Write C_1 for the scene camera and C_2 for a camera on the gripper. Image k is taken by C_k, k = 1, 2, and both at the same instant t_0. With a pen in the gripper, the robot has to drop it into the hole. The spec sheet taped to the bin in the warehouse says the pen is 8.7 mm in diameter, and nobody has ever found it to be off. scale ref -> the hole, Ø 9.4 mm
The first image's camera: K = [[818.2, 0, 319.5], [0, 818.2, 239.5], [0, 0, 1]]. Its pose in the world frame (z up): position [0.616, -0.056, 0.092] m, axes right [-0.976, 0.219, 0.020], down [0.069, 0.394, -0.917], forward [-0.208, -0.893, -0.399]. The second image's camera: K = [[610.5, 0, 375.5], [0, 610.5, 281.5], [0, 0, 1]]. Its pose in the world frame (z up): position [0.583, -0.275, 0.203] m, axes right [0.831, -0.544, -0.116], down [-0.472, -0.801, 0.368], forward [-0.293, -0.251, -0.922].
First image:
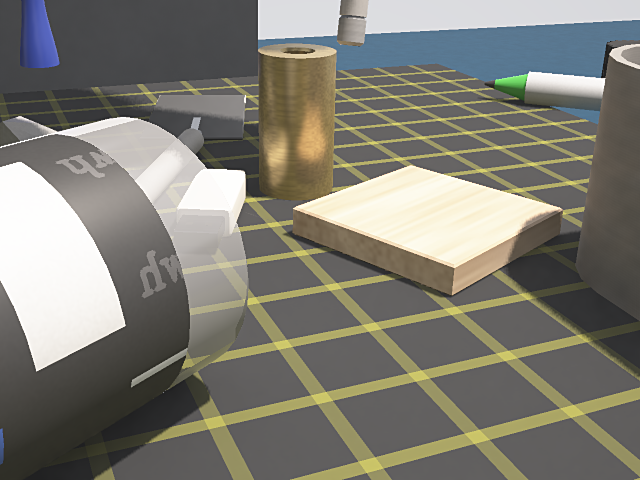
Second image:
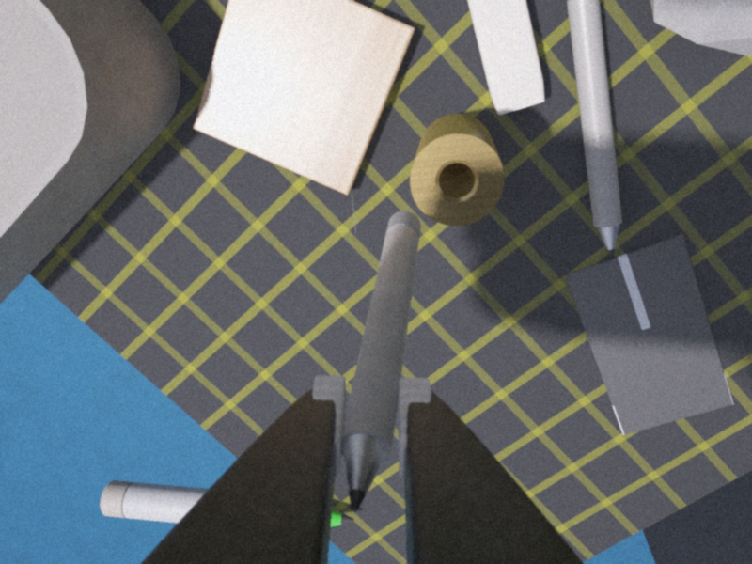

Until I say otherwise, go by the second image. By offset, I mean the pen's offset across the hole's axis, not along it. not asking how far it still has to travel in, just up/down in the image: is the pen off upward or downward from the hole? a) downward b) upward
a
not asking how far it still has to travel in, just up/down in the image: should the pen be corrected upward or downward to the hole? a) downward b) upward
b
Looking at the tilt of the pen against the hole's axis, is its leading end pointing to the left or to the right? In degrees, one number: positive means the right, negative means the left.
+1
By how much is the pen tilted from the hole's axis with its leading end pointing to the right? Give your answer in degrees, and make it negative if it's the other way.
+1
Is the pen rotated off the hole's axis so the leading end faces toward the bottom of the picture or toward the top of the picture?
Up
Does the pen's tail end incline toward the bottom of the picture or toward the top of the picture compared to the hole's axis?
Down
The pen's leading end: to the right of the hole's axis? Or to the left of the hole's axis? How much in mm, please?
Left, 13.1 mm
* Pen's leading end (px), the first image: (349, 45)
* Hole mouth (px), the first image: (297, 50)
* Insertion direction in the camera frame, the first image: [-0.02, 0.92, 0.40]
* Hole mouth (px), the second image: (456, 181)
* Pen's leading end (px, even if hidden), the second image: (405, 223)
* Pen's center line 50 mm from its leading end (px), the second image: (383, 342)
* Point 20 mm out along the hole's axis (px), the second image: (457, 200)
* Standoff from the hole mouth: 0.8 mm
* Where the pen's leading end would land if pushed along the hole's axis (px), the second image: (405, 223)
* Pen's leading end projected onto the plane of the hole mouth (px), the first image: (349, 47)
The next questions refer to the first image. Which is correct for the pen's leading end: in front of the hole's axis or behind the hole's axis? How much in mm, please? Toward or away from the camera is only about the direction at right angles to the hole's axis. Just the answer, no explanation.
Behind, 6.4 mm
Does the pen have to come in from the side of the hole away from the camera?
Yes
